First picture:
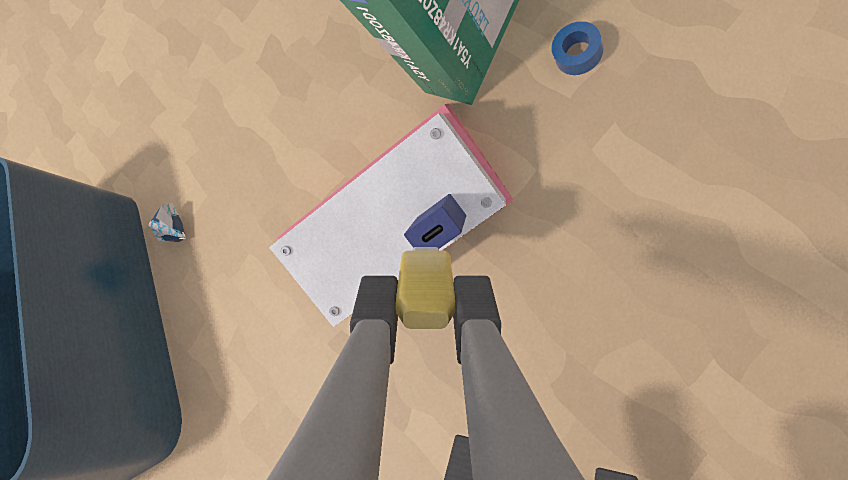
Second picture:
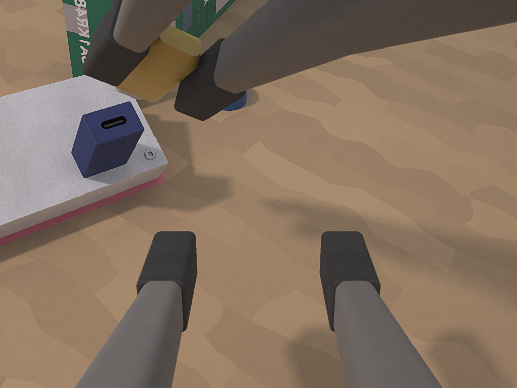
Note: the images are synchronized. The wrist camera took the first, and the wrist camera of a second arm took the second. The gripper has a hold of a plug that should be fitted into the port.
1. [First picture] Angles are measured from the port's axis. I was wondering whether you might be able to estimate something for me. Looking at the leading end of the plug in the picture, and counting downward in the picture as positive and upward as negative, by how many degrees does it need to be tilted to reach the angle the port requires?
+8.6°

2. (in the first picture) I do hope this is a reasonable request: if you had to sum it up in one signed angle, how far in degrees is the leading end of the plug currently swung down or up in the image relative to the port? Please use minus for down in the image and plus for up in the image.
+8.6°
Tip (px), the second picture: (128, 92)
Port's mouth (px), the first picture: (432, 233)
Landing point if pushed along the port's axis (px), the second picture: (115, 124)
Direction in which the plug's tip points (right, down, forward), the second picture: [-0.49, 0.15, 0.86]

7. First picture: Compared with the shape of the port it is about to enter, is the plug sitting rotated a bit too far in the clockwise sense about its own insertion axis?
Yes

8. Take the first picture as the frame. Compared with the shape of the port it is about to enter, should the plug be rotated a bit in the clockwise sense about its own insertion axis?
No
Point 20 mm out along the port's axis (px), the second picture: (126, 93)
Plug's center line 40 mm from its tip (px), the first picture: (425, 318)

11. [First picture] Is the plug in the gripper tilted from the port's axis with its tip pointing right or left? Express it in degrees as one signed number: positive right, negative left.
-7.5

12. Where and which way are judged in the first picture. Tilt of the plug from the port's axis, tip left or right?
Left
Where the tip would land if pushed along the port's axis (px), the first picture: (433, 234)
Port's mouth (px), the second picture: (114, 122)
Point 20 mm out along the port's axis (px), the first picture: (424, 247)
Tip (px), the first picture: (425, 250)
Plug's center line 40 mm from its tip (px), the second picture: (179, 41)
